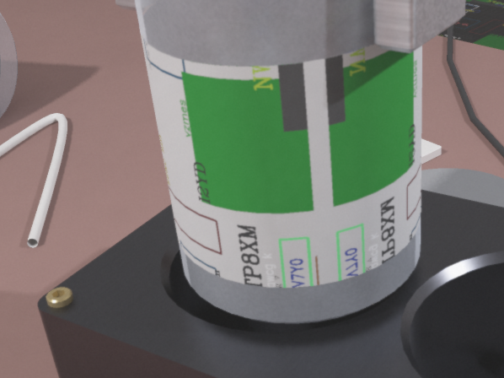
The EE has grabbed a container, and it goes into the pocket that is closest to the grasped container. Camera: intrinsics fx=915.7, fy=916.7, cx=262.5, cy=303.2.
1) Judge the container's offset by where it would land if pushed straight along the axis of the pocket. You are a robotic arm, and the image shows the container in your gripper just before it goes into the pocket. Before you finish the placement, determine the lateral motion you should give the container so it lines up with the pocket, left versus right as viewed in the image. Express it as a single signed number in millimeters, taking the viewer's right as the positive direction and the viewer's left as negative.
-3.3 mm
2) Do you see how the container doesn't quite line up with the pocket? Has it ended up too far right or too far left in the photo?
It's ended up too far right.
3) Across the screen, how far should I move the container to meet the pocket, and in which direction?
3.3 mm to the left
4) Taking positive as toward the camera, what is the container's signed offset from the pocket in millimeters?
+4.8 mm
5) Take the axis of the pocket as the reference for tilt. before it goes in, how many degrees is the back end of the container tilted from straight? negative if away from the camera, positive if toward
+2°
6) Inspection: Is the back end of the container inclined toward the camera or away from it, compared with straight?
The back end is inclined 2° toward the camera.
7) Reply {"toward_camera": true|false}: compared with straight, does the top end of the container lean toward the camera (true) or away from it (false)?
{"toward_camera": true}
